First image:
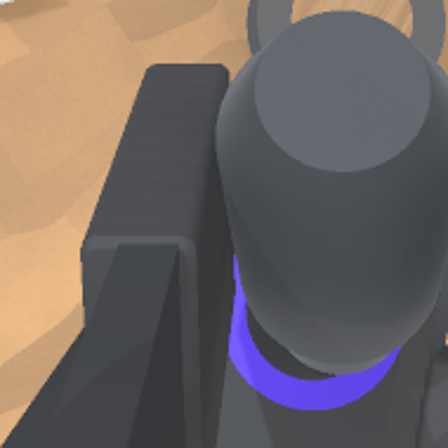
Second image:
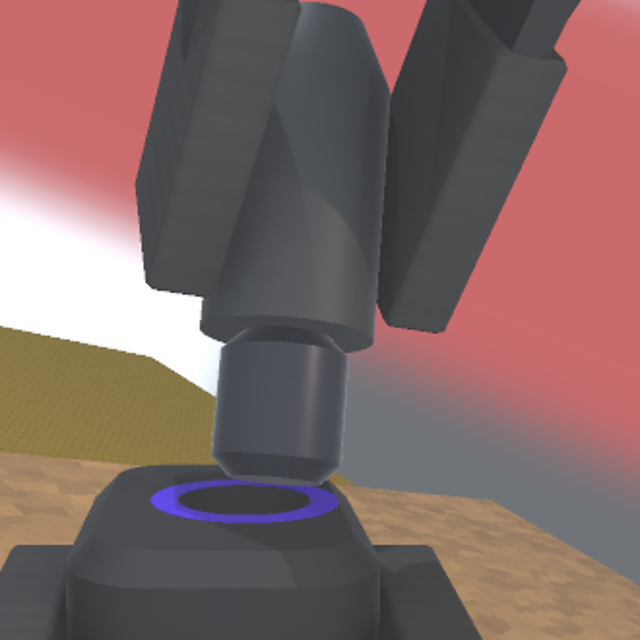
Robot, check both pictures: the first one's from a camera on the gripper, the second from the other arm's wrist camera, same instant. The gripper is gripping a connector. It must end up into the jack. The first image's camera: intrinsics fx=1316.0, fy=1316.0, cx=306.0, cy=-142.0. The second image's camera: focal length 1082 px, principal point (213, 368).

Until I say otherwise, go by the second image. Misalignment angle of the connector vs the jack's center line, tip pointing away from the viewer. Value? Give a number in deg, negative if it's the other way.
-17
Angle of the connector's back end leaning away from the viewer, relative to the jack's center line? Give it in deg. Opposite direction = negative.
17
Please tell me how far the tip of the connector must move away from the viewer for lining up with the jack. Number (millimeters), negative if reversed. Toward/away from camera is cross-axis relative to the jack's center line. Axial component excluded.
-0.6
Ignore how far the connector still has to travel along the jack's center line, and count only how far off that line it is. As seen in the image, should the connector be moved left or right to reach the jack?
Left
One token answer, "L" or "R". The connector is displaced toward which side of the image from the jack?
R
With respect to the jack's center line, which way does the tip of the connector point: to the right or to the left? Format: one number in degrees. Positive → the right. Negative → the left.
-5
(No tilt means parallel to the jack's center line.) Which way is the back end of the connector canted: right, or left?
It's canted right.
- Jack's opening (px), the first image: (312, 307)
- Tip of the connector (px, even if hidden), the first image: (340, 308)
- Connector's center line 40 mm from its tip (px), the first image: (341, 128)
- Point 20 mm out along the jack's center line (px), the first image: (268, 299)
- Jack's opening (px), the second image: (244, 499)
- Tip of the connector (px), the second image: (274, 480)
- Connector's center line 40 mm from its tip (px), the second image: (306, 85)
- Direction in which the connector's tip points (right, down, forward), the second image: [-0.09, 0.98, -0.18]
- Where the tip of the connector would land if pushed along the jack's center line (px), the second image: (274, 498)
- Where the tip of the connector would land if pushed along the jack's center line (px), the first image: (343, 309)
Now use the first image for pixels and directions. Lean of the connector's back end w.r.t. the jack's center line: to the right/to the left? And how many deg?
Right, 9°
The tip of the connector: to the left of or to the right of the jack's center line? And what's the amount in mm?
Right, 2.9 mm
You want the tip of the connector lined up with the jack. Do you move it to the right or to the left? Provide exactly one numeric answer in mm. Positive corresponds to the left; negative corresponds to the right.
2.9
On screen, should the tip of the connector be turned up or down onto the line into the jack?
up
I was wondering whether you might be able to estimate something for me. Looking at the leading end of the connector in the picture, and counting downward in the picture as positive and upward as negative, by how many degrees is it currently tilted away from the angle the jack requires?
+15°
